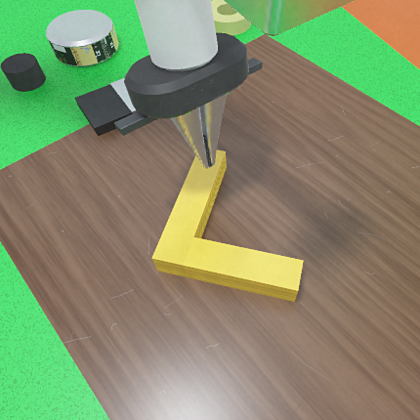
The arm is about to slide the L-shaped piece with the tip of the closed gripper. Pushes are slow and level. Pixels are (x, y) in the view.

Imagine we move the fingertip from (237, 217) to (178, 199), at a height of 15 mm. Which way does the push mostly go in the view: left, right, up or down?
left

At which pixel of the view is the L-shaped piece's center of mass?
(213, 231)

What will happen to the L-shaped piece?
It slides, and turns counterclockwise by about 15° (seen from above).
